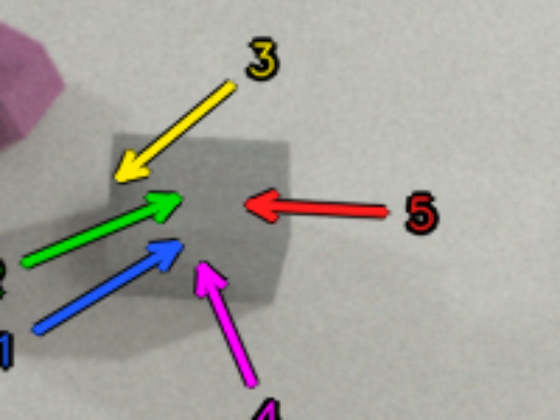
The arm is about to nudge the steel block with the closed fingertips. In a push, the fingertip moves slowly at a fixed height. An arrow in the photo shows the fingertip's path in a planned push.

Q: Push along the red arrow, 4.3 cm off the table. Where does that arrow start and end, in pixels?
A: From (383, 212) to (251, 204)

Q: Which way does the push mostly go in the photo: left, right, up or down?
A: left

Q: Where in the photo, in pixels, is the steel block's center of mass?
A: (194, 220)

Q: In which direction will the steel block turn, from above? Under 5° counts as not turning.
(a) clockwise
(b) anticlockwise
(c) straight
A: c
